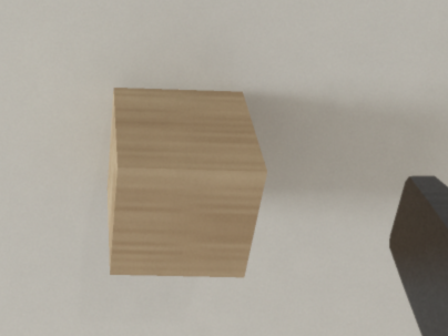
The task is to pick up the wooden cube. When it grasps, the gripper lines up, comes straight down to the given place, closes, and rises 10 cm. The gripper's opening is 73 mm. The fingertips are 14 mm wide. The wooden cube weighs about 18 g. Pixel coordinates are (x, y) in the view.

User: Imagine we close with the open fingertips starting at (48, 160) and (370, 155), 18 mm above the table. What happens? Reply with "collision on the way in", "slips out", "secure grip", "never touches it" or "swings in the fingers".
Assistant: secure grip
